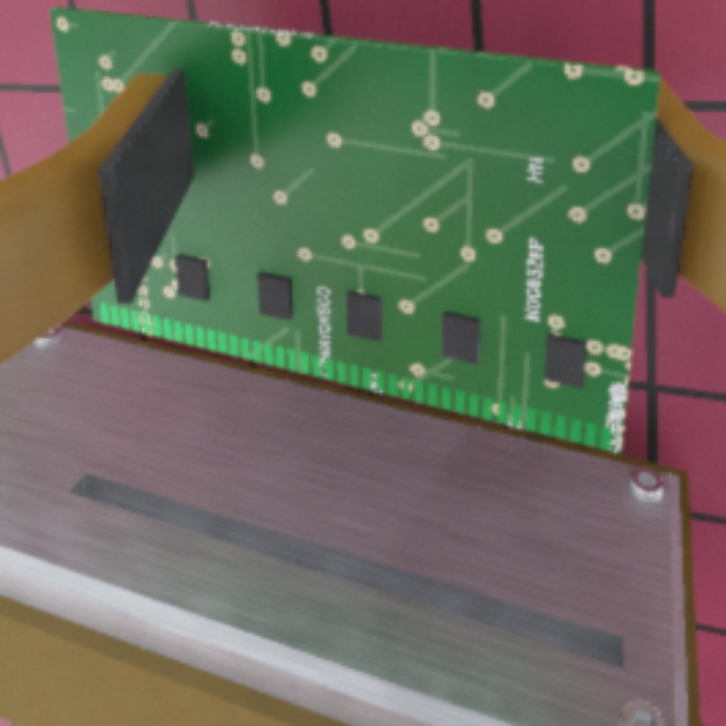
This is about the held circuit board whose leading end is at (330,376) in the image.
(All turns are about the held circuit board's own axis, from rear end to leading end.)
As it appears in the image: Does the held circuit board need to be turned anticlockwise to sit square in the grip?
yes

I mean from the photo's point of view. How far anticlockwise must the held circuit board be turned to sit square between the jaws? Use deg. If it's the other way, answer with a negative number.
19

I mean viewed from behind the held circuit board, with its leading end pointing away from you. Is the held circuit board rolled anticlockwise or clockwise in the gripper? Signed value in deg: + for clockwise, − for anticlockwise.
19

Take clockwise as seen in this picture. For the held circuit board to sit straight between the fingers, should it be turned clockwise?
no
